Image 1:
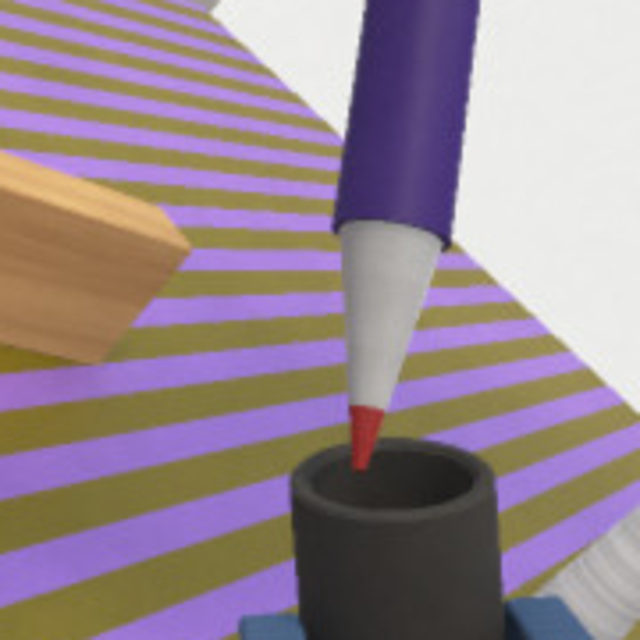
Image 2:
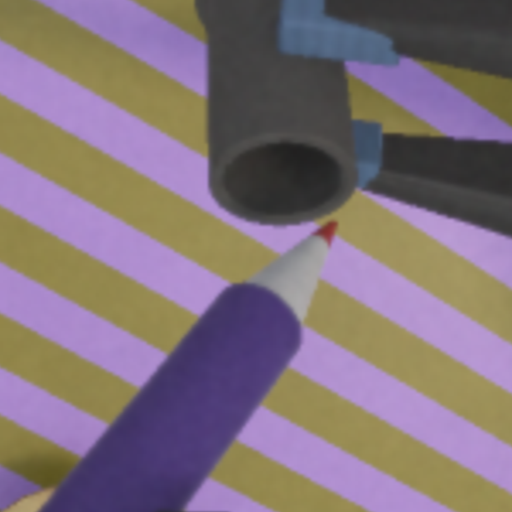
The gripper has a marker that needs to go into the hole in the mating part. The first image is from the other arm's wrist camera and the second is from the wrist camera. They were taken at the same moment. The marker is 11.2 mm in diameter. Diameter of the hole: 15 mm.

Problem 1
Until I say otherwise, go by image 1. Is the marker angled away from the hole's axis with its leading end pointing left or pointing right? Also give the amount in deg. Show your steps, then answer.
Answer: Leading end at [359, 470]
30 mm back along its center line: [401, 154]
If it were straight, that would be at [335, 140]
The difference has a component of 67.0 px right
At about 11.12 px/mm, that's 67.0 / 11.12 = 6.0 mm
Its back end leans asin(6.0 / 30) = 12° that way, so its leading end points left
Answer: Left, 12°

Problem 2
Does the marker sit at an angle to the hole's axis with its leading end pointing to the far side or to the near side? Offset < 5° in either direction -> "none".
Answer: Near side

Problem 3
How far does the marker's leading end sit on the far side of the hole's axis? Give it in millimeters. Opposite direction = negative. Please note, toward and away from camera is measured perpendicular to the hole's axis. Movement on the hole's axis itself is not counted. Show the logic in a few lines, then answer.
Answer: Image 1: leading end at [359, 470], hole at [390, 474]
Image 2: leading end at [333, 223], hole at [283, 183]
Let g be the gap along the axis, d the offset away from image 1's camera, and s the offset to the right in image 1
s ≈ -2.8 mm
In image 1 it looks 0.4 mm out along the axis: 0.92 g + 0.38 d = 0.4
In image 2 it looks 6.2 mm across the axis (right is positive): -0.98 d + 0.22 s = 6.2
Solving: g = 3.3 mm, d = -7.0 mm
Answer: -7.0
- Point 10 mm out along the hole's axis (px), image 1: [383, 371]
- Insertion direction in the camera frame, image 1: [0.09, 0.99, 0.13]
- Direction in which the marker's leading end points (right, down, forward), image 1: [-0.20, 0.91, -0.36]
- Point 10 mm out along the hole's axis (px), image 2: [286, 249]
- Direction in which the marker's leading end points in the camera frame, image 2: [0.54, -0.57, 0.62]
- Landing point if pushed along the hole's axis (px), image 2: [332, 201]
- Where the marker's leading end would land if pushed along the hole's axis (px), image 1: [361, 506]

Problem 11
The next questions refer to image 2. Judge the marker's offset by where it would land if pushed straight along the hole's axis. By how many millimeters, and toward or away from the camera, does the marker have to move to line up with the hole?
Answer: 4.4 mm toward the camera.
